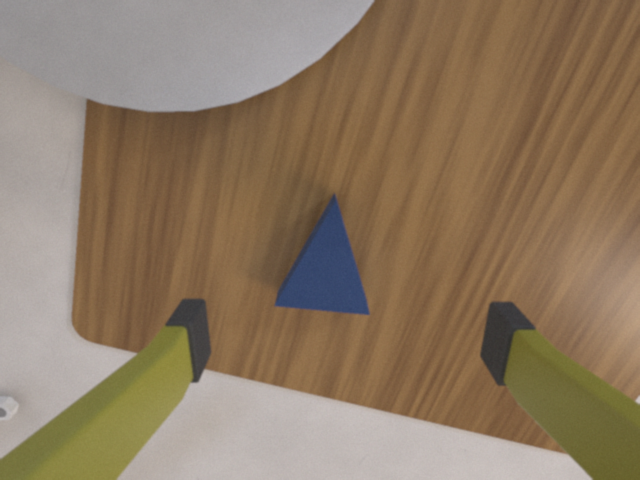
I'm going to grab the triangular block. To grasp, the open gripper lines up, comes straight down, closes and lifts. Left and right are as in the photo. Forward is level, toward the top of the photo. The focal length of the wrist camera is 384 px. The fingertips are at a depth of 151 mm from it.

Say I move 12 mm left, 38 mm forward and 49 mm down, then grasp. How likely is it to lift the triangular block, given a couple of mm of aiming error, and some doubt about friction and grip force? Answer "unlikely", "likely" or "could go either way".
could go either way

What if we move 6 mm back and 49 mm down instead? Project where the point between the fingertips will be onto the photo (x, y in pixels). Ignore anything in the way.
[340, 284]

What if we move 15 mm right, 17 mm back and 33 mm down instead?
[372, 320]

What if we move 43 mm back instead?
[343, 412]

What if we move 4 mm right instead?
[356, 328]
